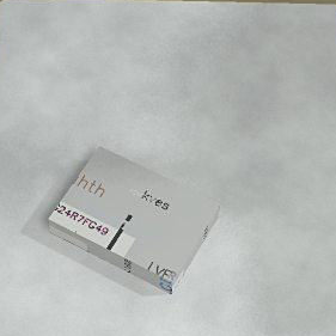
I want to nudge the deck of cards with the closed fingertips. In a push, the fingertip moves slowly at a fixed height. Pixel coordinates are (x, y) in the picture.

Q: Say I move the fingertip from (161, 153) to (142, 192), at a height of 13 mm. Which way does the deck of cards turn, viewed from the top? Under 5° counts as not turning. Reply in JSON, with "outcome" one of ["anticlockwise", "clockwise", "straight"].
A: {"outcome": "straight"}
